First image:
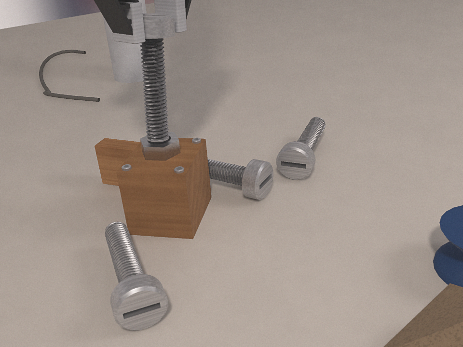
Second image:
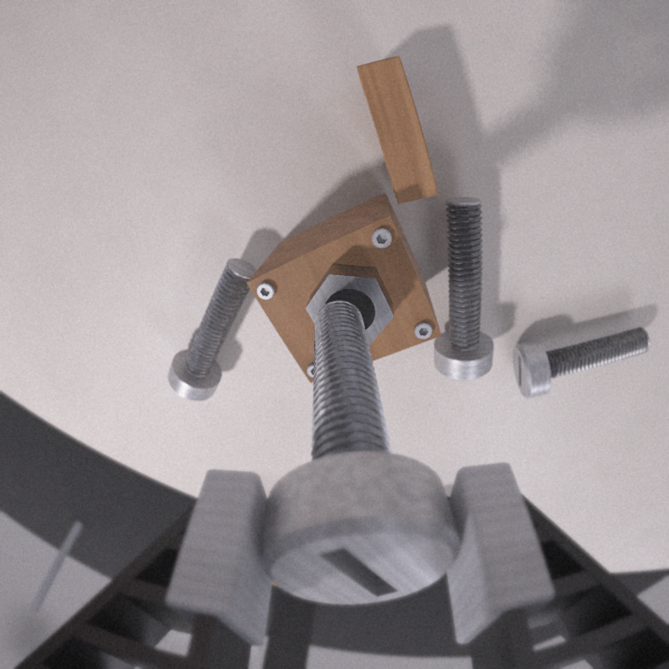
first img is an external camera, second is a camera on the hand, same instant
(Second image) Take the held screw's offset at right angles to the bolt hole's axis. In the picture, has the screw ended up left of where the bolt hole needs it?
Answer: Yes
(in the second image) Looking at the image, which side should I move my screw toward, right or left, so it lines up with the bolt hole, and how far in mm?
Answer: Right, 2.9 mm
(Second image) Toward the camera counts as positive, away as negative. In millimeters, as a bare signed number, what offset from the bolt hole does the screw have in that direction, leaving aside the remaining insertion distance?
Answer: -2.9
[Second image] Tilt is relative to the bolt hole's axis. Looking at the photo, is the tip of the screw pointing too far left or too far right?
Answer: It's pointing too far left.
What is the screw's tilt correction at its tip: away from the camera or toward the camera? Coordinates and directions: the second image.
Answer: The tip needs 3° toward the camera.
